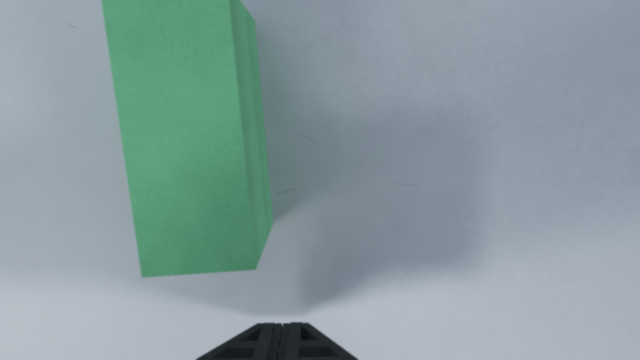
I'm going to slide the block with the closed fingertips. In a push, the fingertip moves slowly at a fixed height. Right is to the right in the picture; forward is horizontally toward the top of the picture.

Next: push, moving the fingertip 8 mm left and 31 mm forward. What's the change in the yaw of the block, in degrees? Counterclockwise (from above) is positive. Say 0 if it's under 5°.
0
